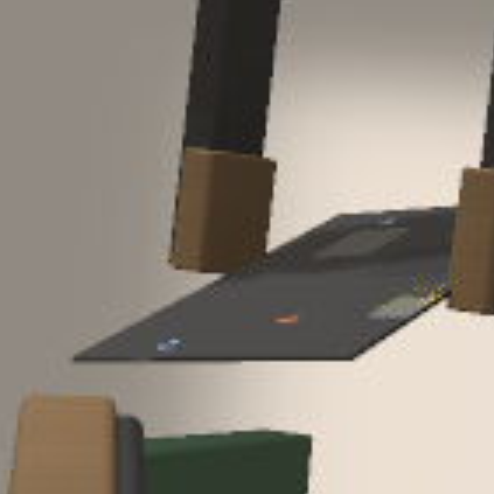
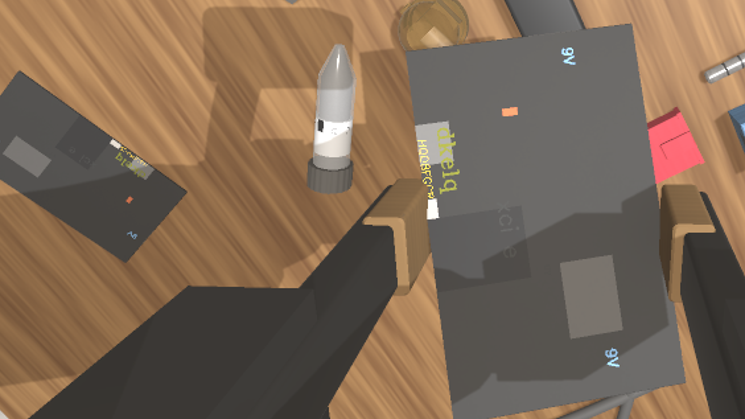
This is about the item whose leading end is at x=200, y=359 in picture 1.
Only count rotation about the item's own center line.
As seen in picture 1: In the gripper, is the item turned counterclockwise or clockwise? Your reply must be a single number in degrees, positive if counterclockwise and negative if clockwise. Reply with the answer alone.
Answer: 6
